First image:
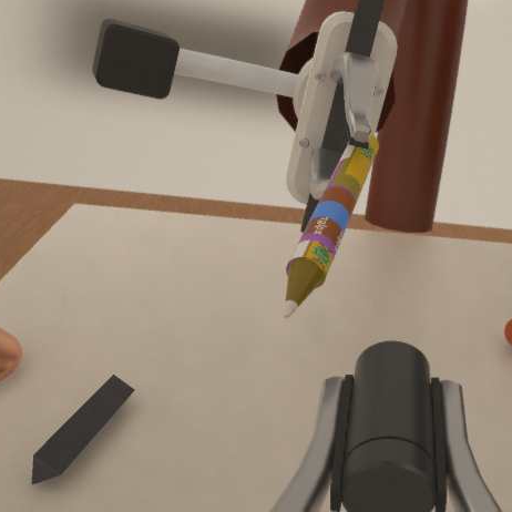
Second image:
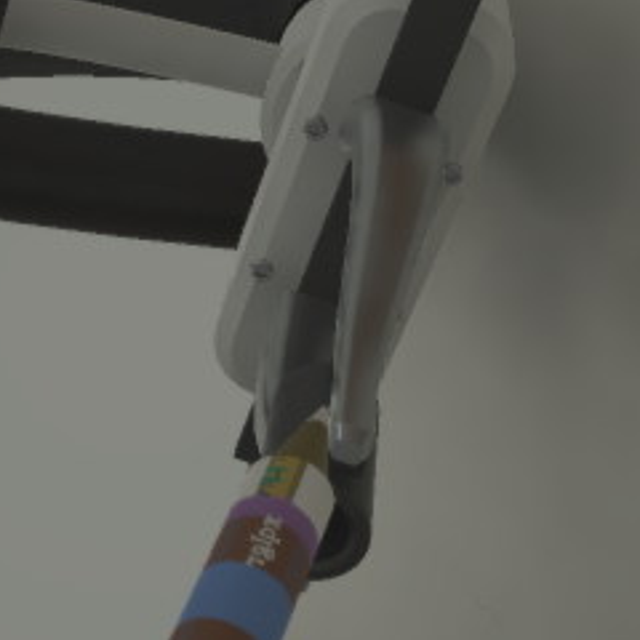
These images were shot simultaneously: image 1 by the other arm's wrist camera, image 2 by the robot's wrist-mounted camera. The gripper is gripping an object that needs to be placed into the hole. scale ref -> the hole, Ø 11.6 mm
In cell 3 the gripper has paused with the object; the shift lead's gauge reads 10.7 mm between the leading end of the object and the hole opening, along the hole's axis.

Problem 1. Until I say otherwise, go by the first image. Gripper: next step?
Tilt the object's rear end 7° to the left and 9° further from the camera, pivoting on its leading end. Move the object 2.71 cm to the right and 0.26 cm further from the camera. Then slide it straight in.
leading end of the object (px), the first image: (286, 316)
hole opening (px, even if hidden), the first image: (392, 370)
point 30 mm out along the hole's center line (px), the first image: (394, 298)
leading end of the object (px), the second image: (324, 410)
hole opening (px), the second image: (309, 533)
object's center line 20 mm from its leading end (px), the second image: (282, 508)
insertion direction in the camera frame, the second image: [0.18, -0.46, 0.87]
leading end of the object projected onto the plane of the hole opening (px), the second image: (329, 369)
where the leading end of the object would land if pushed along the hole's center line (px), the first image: (277, 344)
